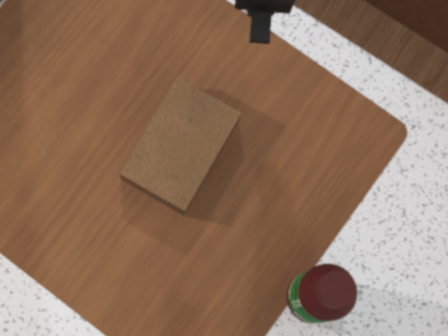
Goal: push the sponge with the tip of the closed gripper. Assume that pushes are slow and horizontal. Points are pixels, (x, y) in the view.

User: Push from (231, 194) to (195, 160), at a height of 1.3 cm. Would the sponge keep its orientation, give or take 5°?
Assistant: Yes
